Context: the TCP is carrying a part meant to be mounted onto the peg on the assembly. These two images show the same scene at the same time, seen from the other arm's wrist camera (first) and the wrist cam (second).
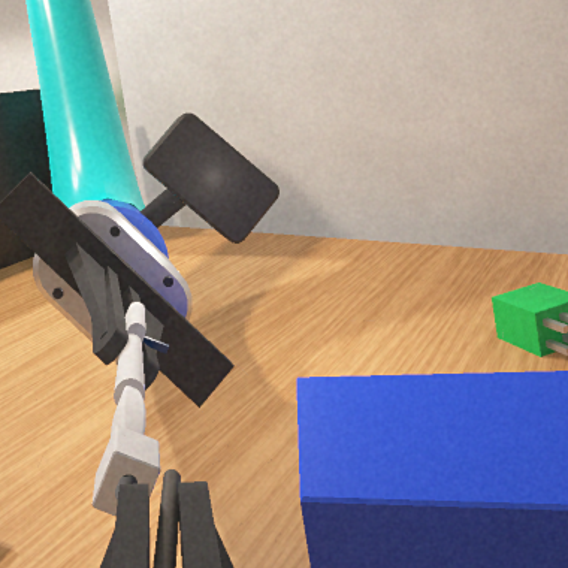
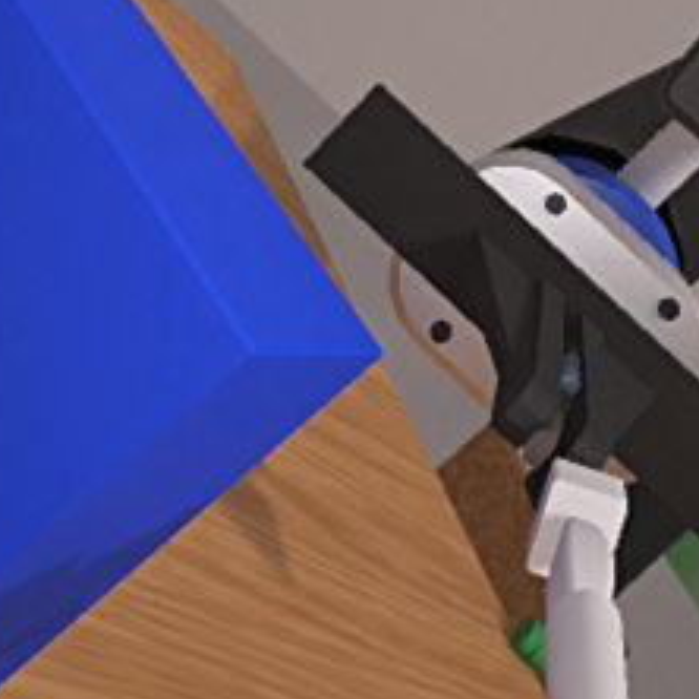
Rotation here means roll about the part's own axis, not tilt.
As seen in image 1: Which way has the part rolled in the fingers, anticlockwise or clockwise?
Anticlockwise
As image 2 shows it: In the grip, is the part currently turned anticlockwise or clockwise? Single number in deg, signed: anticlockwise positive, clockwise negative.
-21
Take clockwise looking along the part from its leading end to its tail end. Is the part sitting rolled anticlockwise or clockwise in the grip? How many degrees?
Anticlockwise, 21°
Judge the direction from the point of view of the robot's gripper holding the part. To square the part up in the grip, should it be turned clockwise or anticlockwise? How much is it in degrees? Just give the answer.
Anticlockwise, 21°
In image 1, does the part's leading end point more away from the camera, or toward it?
Toward
